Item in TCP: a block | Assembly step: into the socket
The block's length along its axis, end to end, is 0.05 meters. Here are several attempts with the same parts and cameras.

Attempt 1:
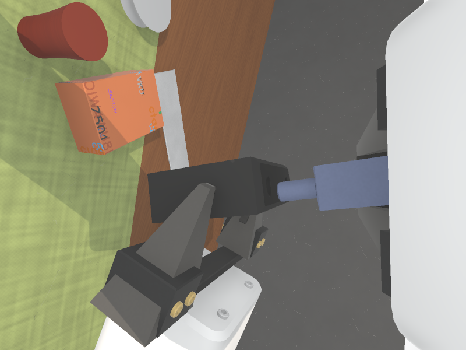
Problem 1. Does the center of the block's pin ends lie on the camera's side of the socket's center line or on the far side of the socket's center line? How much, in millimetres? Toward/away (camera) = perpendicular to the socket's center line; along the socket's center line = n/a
6.9 mm to the camera's side
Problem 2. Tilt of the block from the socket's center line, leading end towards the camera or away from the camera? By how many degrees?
0 degrees
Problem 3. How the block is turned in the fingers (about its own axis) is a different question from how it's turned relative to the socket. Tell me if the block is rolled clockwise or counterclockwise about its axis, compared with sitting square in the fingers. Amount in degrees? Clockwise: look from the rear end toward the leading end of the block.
0 degrees
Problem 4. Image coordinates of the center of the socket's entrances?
(279, 185)
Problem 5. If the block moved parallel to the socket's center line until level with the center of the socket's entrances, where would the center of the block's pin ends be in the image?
(276, 191)

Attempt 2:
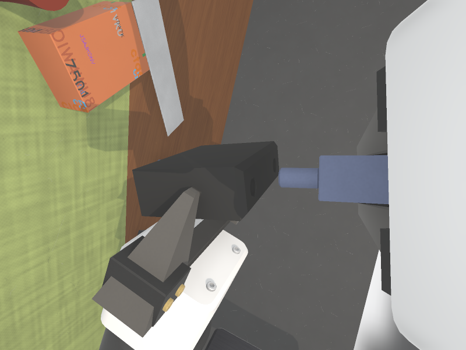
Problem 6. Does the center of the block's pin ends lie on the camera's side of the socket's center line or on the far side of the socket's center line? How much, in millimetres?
6.4 mm to the camera's side
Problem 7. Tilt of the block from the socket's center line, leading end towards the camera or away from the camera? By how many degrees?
3 degrees towards
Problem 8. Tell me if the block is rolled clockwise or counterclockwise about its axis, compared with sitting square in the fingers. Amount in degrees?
0 degrees
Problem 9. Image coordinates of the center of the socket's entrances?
(265, 174)
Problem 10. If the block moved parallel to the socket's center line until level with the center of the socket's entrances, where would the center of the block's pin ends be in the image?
(261, 178)

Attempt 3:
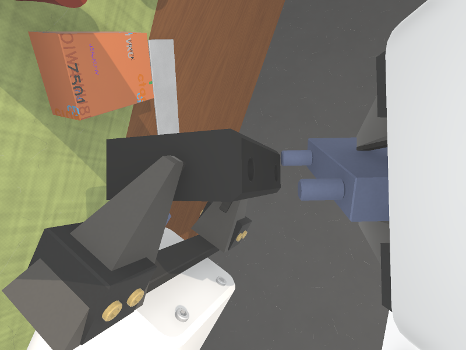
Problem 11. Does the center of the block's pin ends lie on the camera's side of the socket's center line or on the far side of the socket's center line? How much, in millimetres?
4.2 mm to the far side
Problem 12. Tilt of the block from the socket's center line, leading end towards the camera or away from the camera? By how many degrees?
20 degrees towards
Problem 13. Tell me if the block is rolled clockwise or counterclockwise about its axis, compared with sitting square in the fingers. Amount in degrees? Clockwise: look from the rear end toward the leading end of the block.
21 degrees counterclockwise
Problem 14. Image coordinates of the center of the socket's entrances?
(266, 171)
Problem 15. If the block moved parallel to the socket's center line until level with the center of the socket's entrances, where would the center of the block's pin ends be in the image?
(268, 171)

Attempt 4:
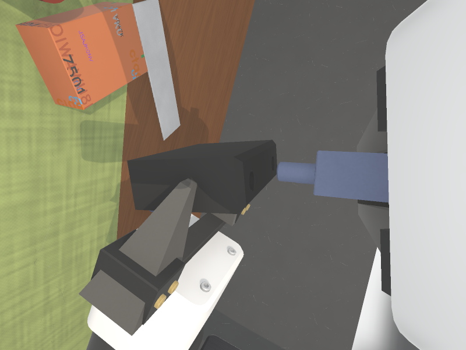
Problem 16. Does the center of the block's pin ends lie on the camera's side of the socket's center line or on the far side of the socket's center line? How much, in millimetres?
2.5 mm to the camera's side
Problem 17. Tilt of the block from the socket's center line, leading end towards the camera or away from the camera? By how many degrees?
1 degree away
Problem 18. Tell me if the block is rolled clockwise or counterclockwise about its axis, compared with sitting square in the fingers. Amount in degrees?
1 degree clockwise
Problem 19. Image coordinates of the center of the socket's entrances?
(264, 170)
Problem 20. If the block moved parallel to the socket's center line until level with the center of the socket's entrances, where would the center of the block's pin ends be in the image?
(262, 174)

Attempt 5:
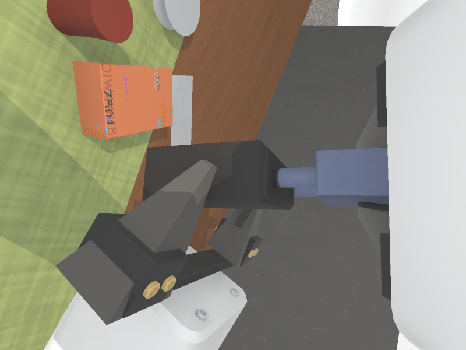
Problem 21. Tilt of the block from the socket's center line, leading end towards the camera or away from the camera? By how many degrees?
0 degrees
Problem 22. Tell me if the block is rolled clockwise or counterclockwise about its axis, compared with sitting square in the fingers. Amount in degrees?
8 degrees clockwise
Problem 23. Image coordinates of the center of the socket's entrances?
(283, 185)
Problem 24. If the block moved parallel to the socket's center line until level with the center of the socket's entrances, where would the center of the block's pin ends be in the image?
(283, 184)

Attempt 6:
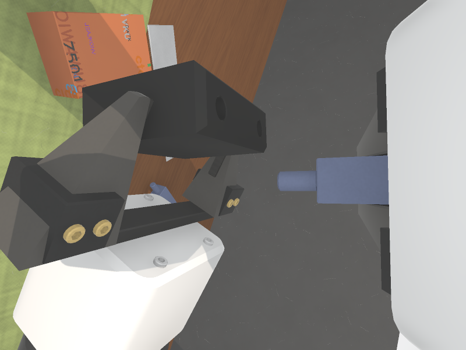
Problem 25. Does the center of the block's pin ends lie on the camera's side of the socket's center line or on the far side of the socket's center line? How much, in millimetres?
16.0 mm to the far side
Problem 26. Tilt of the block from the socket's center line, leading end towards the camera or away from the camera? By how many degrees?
3 degrees towards
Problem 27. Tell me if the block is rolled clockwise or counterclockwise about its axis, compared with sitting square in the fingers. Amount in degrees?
0 degrees
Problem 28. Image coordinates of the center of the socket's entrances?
(244, 120)
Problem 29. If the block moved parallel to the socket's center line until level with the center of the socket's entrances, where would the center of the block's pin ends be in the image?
(261, 182)

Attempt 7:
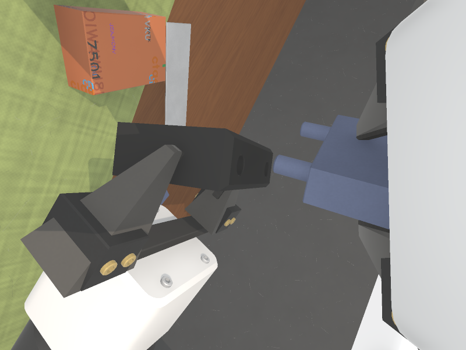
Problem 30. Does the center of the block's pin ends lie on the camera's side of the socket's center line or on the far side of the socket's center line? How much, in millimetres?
4.7 mm to the far side
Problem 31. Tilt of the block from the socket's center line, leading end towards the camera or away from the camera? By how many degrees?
1 degree away
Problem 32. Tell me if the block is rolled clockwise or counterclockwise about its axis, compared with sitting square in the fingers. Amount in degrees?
30 degrees counterclockwise
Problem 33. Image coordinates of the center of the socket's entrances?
(255, 167)
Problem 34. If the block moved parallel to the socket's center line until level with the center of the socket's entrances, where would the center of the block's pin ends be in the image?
(261, 141)

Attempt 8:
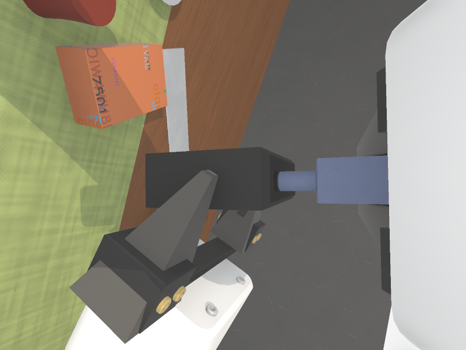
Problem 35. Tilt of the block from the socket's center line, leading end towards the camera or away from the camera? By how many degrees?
0 degrees
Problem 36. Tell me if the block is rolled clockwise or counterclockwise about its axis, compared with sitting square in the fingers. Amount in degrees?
0 degrees
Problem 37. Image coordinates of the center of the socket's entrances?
(285, 181)
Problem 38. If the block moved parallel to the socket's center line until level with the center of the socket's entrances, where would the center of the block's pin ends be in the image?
(285, 181)
